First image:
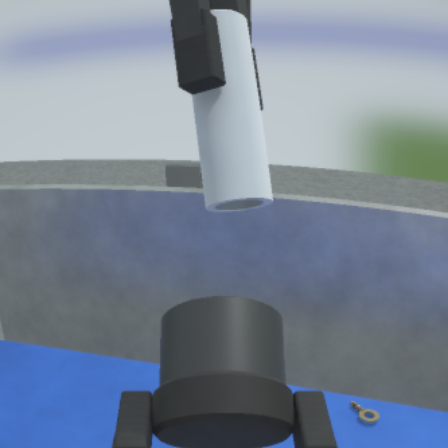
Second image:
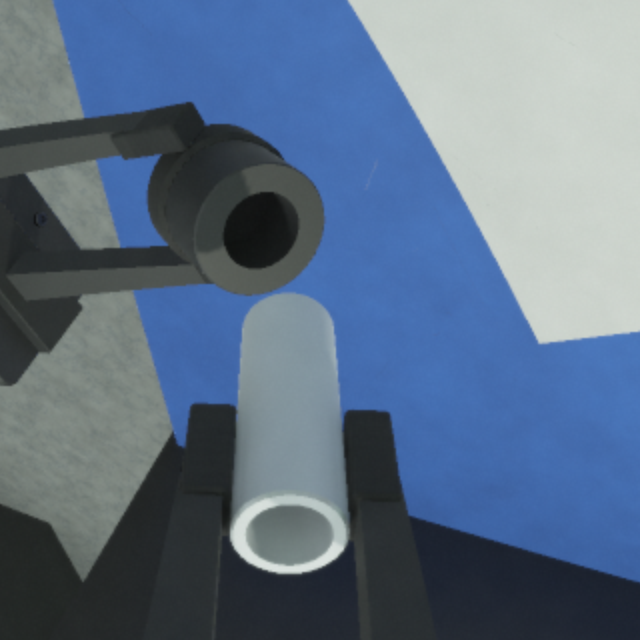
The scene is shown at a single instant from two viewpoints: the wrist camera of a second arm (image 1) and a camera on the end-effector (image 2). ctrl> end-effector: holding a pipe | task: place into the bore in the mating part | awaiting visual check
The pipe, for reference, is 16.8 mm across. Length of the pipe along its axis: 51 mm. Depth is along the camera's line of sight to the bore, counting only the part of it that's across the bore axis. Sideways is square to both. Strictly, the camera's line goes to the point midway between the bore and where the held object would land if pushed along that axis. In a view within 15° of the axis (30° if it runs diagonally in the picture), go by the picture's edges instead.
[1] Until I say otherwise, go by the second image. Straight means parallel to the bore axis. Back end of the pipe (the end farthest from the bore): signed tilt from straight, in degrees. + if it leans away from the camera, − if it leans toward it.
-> -13°
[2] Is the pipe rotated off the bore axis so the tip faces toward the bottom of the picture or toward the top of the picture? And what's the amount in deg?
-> up, 22°
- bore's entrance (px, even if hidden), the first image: (221, 322)
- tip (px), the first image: (239, 205)
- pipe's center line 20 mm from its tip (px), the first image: (229, 129)
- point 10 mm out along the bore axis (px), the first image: (221, 285)
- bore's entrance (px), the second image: (261, 231)
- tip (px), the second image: (288, 332)
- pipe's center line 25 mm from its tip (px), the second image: (289, 417)
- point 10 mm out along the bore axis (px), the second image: (282, 248)
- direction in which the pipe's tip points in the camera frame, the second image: [0.04, -0.61, 0.79]
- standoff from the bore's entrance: 28 mm
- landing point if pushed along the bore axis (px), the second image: (231, 274)
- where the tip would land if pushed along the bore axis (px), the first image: (243, 304)
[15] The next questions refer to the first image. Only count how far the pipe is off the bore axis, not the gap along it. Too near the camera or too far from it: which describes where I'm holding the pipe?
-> Too near the camera.
